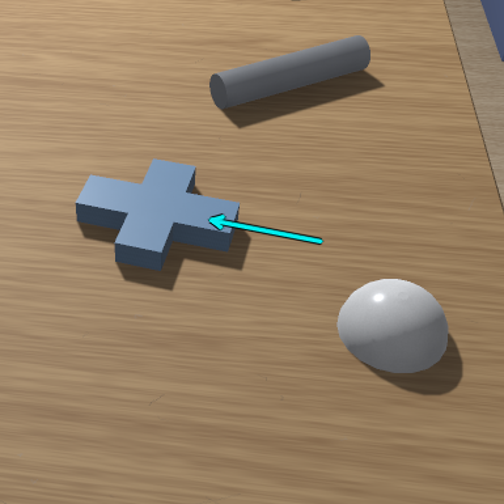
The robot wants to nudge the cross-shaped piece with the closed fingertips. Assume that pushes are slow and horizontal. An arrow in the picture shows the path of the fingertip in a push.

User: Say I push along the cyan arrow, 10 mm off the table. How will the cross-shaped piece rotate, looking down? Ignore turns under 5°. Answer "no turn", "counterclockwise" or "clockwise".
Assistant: no turn
